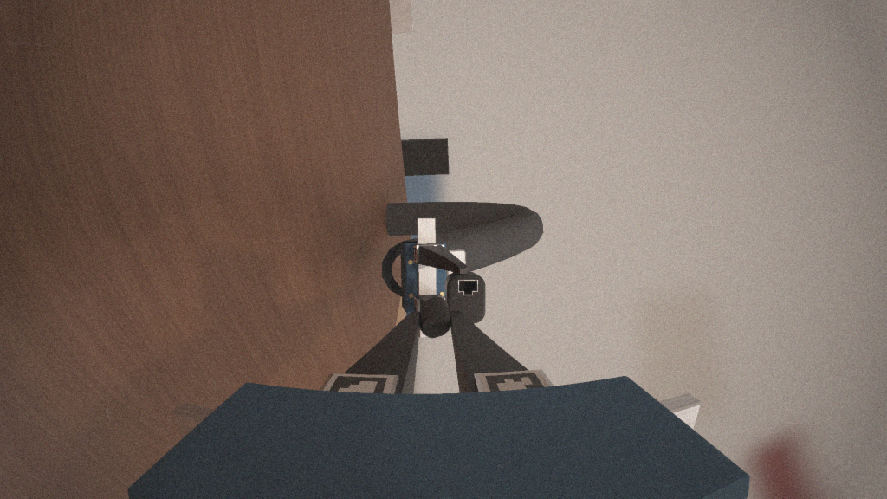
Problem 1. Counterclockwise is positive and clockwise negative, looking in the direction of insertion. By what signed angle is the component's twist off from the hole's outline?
+17°
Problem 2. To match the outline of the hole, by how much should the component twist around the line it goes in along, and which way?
Clockwise, 17°.
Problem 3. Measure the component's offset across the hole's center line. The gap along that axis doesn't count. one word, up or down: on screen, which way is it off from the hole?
down
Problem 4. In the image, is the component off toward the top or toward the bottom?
Bottom
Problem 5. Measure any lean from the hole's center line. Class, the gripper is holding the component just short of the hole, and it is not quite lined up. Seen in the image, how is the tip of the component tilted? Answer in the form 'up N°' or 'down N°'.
up 3°
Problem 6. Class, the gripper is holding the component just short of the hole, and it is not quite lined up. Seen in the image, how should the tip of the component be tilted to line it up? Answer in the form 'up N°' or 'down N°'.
down 3°
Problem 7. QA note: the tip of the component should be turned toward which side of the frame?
Left
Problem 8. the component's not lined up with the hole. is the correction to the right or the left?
to the right
